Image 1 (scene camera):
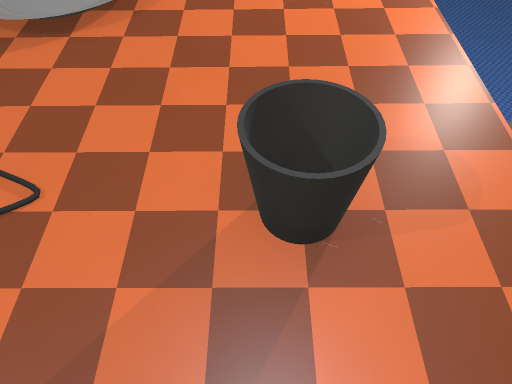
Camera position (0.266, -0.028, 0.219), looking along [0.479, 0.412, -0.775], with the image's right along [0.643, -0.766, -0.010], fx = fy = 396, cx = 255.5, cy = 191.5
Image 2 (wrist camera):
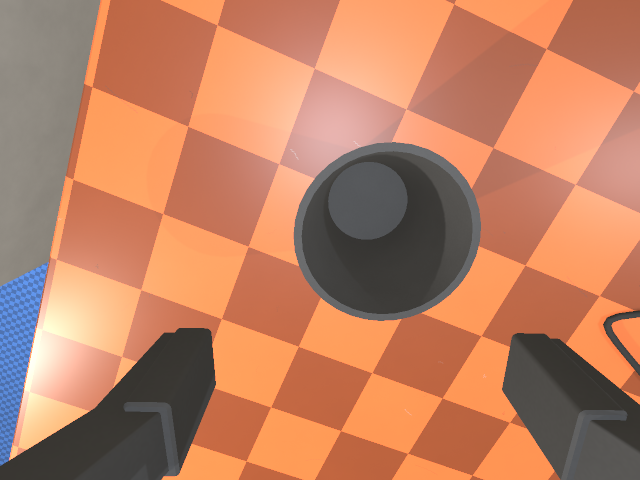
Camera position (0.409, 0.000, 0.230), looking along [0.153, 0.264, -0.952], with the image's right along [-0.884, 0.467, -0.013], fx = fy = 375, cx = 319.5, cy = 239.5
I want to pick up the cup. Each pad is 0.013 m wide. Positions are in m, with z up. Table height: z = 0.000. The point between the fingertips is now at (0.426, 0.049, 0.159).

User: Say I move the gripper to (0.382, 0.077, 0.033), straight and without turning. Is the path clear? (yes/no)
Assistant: yes

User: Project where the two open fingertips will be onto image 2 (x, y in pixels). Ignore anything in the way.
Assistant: (375, 226) and (495, 227)

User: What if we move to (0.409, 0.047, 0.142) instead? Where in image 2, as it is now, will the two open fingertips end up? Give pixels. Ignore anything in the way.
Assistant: (284, 286) and (538, 290)

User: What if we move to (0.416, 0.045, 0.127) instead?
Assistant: (265, 268) and (484, 271)

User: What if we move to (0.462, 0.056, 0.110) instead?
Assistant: (180, 331) and (357, 334)

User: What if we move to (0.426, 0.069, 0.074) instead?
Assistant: (290, 278) and (434, 280)

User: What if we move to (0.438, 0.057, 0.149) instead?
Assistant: (203, 377) and (453, 381)

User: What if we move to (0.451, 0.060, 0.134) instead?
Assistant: (186, 368) and (400, 371)

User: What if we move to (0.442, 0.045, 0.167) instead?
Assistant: (127, 398) and (442, 403)

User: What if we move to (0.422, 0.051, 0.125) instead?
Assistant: (260, 292) and (471, 295)
